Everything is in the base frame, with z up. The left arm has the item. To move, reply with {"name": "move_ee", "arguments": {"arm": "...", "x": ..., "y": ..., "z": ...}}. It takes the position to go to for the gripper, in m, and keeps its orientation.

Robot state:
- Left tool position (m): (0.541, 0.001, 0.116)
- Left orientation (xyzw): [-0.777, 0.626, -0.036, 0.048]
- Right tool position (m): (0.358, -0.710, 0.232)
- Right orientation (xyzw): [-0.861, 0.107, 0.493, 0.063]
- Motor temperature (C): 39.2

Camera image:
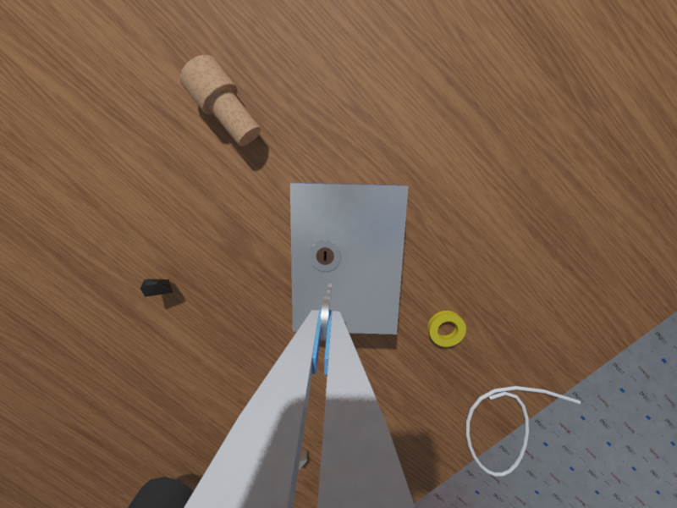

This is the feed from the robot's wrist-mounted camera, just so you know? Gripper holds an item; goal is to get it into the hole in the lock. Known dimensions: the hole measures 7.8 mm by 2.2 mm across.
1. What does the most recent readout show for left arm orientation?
[-0.777, 0.626, -0.036, 0.048]
